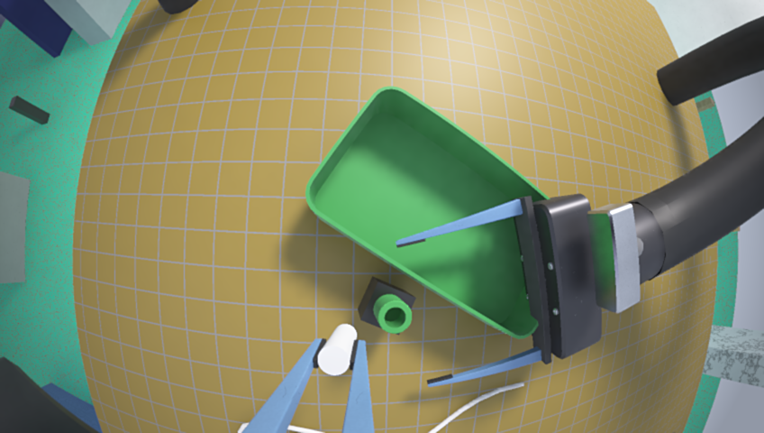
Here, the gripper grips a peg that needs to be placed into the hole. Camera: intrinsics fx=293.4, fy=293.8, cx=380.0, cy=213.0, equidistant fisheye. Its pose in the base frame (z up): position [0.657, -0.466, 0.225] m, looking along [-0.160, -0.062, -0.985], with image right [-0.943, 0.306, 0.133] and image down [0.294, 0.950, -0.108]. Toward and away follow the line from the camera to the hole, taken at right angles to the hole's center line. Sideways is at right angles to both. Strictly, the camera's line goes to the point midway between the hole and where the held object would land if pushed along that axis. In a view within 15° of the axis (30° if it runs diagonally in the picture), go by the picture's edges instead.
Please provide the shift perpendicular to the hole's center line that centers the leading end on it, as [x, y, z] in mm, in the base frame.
[-29.0, 5.5, 0.0]

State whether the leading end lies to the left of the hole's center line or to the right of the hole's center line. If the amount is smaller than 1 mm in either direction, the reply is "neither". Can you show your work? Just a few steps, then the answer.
Leading end at (345, 335), hole at (395, 317)
Gap along the axis ≈ 19.5 mm
Pushed straight in, it lands at (344, 325)
Its miss has a component of 49.9 px to the left
Scale that way ≈ 1.73 px/mm
Offset = 49.9 / 1.73 = 28.8 mm
=> Left

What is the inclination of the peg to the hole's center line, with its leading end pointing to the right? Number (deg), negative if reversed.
+4

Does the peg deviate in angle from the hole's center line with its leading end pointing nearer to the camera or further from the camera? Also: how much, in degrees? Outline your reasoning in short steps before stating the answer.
Leading end at (345, 335)
30 mm back along its center line: (338, 350)
If it were straight, that would be at (346, 356)
The difference has a component of 8.0 px nearer to the camera
At about 2.25 px/mm, that's 8.0 / 2.25 = 3.6 mm
Its tail end leans asin(3.6 / 30) = 7° that way, so its leading end points further from the camera
=> Further, 7°

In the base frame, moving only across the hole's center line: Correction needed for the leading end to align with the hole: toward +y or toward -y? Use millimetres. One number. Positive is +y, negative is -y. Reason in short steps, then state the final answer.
Move to the right ≈ 28.8 mm, along [-1.00, -0.04, 0.00]
Move further from the camera ≈ 6.6 mm, along [-0.04, 1.00, 0.00]
y: 28.8 × -0.04 + 6.6 × 1.0 = 5.4 mm
=> +5.4

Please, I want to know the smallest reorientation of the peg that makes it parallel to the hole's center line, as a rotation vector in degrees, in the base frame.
[-7, -5, 0]

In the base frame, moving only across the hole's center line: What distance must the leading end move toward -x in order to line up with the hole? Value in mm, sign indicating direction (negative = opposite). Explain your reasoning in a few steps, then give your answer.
Move to the right ≈ 28.8 mm, along [-1.00, -0.04, 0.00]
Move further from the camera ≈ 6.6 mm, along [-0.04, 1.00, 0.00]
x: 28.8 × -1.0 + 6.6 × -0.04 = -29.1 mm
=> +29.1

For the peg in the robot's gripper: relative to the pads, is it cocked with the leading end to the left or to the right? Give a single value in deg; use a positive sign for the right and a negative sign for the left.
-1
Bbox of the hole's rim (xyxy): [384, 307, 406, 328]
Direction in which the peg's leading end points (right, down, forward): [-0.02, 0.19, 0.98]
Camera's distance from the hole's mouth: 17.4 cm
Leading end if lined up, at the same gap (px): (402, 326)
